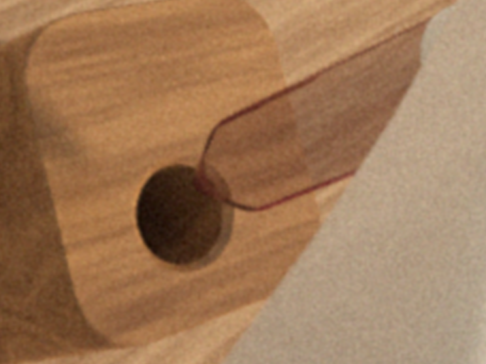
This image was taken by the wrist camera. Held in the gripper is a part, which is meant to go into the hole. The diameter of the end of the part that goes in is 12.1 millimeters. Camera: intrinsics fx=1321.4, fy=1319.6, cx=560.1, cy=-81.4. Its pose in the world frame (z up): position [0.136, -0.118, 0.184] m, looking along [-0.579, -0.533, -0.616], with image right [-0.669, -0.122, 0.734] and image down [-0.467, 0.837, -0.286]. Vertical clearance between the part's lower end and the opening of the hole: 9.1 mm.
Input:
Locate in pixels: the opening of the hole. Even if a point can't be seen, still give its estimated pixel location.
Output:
(184, 212)
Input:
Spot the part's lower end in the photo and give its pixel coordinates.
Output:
(203, 181)
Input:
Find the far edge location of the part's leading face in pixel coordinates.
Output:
(213, 178)
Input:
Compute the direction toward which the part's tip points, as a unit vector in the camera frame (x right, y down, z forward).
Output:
[-0.68, 0.35, 0.64]
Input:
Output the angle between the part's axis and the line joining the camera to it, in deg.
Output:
31.8°
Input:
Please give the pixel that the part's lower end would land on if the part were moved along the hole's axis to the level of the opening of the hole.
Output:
(163, 193)
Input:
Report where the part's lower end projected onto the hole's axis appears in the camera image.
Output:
(225, 201)
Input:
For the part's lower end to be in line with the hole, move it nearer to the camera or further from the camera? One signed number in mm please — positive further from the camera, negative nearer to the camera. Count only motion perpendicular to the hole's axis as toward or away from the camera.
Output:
2.4
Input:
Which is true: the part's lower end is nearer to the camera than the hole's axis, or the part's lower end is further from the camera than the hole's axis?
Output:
Nearer
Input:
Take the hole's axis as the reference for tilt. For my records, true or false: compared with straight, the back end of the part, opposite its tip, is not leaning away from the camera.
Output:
True
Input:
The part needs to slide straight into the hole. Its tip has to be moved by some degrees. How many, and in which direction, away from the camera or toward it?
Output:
2.8 degrees, toward the camera.
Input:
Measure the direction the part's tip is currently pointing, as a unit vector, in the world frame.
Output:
[-0.08, 0.03, -1.00]
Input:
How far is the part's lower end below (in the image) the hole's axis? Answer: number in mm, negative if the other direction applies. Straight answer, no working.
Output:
-3.1
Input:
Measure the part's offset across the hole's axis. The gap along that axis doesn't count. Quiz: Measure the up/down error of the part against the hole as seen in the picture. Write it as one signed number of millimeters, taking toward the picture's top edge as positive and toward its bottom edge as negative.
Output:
+3.1 mm
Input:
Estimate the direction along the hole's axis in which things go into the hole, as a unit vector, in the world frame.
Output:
[0.00, 0.00, -1.00]
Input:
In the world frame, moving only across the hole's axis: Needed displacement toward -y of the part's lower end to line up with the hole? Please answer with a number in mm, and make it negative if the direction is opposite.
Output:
-1.3
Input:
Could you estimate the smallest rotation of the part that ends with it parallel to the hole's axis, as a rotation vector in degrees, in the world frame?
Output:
[-2, -5, 0]
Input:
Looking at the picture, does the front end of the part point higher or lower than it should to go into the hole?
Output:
lower
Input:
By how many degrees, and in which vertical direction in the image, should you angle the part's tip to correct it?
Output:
4.2° up
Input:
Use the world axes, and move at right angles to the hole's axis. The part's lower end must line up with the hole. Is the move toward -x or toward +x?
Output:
-x
